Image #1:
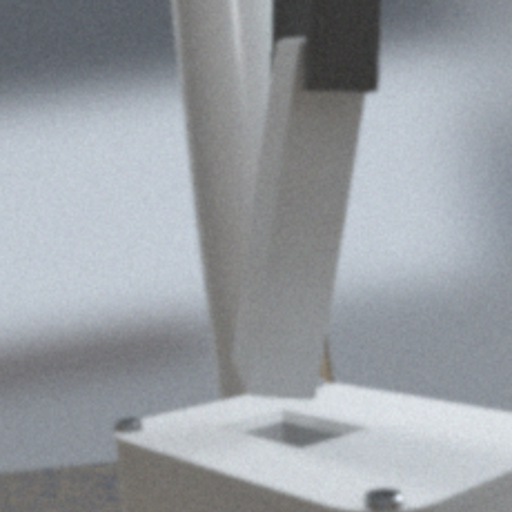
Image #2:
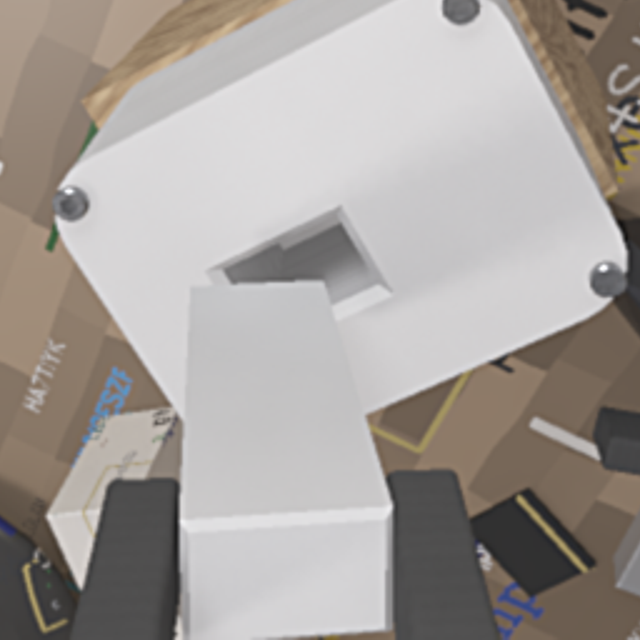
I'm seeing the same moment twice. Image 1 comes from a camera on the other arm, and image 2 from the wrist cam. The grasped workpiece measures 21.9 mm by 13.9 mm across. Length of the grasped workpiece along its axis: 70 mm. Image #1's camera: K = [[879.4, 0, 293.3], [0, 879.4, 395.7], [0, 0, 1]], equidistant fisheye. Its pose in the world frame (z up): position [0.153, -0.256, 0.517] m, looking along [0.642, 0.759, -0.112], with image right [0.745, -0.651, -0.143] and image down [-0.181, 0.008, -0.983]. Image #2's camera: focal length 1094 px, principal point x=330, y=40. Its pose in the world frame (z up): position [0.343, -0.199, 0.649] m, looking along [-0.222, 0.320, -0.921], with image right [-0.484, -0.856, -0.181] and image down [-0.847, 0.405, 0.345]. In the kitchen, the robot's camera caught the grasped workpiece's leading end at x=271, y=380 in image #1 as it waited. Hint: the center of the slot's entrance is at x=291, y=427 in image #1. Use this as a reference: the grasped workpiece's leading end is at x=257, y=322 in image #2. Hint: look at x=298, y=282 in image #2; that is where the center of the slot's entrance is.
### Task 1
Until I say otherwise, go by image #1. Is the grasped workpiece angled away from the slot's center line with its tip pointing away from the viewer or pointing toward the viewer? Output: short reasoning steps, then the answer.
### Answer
If it were straight, the grasped workpiece would be seen about 79° from end-on
It's seen about 71° from end-on
Its tail end leans 79 - 71 = 8° toward the viewer, so its tip points away from the viewer
Answer: Away
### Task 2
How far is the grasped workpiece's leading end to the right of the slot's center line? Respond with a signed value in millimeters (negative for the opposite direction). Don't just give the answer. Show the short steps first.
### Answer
Tip at x=271, y=380, slot at x=291, y=427
Gap along the axis ≈ 9.0 mm
Pushed straight in, it lands at x=273, y=421
Its miss has a component of 17.3 px to the left
Scale that way ≈ 4.75 px/mm
Offset = 17.3 / 4.75 = 3.6 mm
Answer: -3.6
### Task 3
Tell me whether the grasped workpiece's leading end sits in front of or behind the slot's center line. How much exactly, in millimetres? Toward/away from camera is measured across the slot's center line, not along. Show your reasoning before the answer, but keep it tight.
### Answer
Image #1: tip at x=271, y=380, slot at x=291, y=427
Image #2: tip at x=257, y=322, slot at x=298, y=282
Let g be the gap along the axis, d the offset away from image #1's camera, and s the offset to the right in image #1
s ≈ -3.6 mm
In image #1 it looks 10.1 mm out along the axis: 0.97 g + 0.25 d = 10.1
In image #2 it looks -5.6 mm across the axis (right is positive): -1.0 d + 0.03 s = -5.6
Solving: g = 9.0 mm, d = 5.5 mm
Answer: 5.5 mm behind
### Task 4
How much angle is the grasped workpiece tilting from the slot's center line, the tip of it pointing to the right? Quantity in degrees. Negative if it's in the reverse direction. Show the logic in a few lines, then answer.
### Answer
Tip at x=271, y=380
50 mm back along its center line: x=307, y=143
If it were straight, that would be at x=258, y=141
The difference has a component of 48.0 px to the right
At about 4.98 px/mm, that's 48.0 / 4.98 = 9.6 mm
Its tail end leans asin(9.6 / 50) = 11° that way, so its tip points to the left
Answer: -11
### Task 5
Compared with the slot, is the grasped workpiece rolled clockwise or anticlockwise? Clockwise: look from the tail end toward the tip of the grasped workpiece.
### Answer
Clockwise
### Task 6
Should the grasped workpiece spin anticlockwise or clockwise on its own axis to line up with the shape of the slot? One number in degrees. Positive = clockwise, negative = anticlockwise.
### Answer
-29
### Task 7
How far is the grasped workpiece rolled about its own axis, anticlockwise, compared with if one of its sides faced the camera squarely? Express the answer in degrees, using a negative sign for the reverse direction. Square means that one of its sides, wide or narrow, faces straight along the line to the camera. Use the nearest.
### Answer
14
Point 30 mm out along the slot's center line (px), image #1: x=283, y=282
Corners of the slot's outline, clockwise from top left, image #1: x=228, y=426, x=282, y=412, x=356, y=428, x=301, y=444
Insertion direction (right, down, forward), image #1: [0.05, 0.98, 0.22]
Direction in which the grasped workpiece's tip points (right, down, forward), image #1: [-0.15, 0.93, 0.34]
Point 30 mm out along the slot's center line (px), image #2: x=280, y=384
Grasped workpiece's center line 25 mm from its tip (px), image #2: x=265, y=388
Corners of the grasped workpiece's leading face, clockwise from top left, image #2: x=195, y=289, x=317, y=284, x=318, y=354, x=197, y=360
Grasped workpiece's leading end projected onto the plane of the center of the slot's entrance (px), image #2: x=264, y=294
